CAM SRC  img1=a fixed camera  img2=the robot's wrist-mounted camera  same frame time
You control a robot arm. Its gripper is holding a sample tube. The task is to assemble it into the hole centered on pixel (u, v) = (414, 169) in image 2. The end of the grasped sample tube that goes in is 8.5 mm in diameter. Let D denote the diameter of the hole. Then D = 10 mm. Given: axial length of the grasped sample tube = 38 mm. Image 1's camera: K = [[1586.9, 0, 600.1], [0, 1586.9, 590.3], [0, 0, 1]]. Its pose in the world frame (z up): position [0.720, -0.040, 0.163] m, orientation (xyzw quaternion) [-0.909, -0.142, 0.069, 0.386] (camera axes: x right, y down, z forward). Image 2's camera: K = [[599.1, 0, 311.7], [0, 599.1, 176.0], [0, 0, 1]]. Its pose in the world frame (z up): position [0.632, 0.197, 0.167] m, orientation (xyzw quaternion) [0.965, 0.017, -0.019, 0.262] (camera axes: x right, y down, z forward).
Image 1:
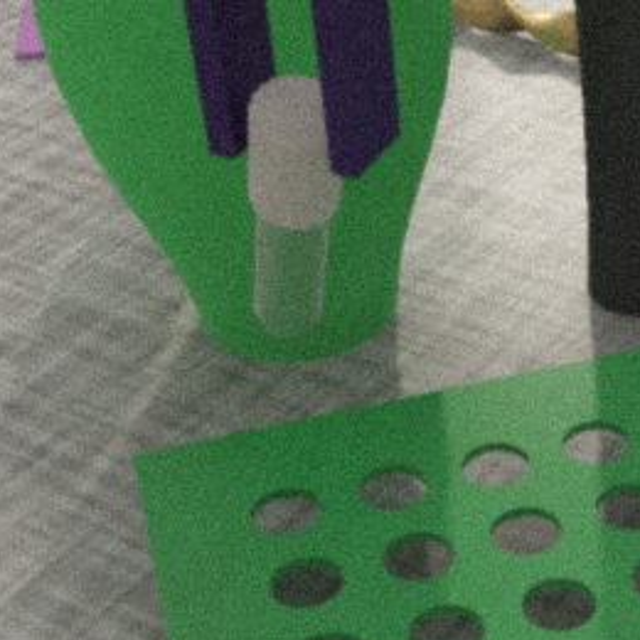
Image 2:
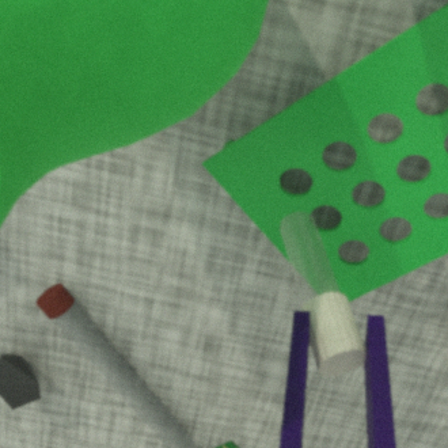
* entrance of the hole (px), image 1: (526, 530)
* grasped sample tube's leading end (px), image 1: (288, 312)
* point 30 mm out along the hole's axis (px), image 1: (514, 352)
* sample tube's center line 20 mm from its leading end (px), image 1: (293, 217)
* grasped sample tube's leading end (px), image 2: (296, 221)
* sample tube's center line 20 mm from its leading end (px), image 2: (318, 289)
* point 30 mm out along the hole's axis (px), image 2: (426, 230)
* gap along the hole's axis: 29.5 mm
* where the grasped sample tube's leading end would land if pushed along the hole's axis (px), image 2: (303, 163)
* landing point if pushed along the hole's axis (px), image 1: (319, 485)
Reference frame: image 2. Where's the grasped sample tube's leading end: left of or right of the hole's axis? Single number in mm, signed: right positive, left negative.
-31.7
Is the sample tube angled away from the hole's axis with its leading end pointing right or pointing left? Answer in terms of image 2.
left
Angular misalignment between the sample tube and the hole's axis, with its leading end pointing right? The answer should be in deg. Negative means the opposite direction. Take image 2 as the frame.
-17
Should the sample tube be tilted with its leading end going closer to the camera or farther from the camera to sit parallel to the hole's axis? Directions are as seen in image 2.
farther
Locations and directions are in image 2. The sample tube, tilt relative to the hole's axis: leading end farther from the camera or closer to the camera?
closer
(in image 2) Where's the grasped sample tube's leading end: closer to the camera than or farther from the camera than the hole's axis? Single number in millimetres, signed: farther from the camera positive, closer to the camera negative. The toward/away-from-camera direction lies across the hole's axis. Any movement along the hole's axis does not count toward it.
-3.7
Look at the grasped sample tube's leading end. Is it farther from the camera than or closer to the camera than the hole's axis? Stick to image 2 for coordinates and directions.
closer
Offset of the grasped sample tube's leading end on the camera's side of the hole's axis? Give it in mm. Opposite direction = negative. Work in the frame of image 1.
-15.1
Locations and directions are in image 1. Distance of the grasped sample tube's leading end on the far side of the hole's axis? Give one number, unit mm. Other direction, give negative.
15.1
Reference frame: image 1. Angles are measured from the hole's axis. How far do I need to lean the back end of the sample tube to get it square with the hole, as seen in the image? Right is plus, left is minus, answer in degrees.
-9°
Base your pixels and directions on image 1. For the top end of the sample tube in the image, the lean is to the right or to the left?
right
